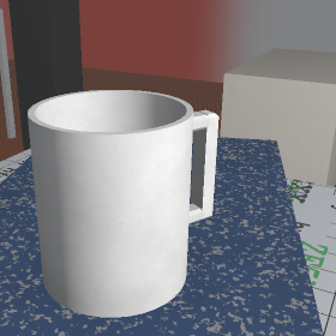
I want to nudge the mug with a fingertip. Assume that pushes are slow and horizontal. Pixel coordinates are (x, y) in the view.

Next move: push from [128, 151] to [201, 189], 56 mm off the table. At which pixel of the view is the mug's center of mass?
[122, 204]

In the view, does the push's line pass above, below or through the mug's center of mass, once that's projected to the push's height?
Above it

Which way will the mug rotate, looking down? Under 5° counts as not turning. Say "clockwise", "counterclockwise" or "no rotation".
clockwise
